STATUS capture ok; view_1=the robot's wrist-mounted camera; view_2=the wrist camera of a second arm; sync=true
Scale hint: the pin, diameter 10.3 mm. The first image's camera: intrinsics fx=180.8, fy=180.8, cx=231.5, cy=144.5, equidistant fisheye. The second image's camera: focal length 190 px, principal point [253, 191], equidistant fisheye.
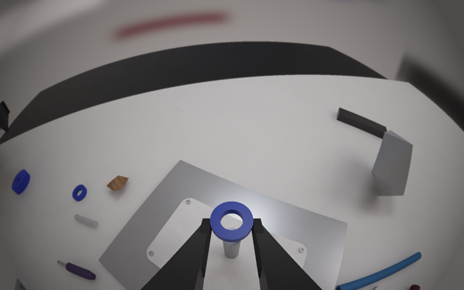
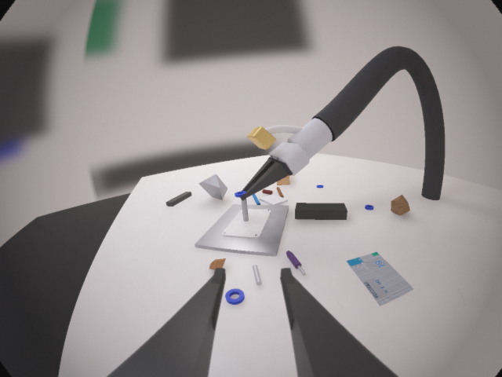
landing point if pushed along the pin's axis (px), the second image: [241, 199]
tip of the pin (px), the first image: [231, 236]
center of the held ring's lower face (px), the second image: [240, 195]
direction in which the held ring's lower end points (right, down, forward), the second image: [0.12, 0.95, 0.30]
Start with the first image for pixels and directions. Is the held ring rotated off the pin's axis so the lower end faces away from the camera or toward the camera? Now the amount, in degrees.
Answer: toward, 2°
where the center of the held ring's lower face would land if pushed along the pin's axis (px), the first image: [231, 228]
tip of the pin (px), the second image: [243, 199]
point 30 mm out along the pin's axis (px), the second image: [242, 183]
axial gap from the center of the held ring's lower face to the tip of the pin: 7.9 mm
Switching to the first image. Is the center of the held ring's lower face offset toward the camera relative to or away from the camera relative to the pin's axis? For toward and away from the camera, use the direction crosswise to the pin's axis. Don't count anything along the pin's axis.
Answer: away
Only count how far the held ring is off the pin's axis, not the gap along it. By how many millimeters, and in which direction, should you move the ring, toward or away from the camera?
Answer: 4.7 mm toward the camera
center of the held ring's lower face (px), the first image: [231, 223]
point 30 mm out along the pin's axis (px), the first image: [231, 214]
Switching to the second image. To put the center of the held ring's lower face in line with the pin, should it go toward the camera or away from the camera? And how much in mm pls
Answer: away, 0.5 mm
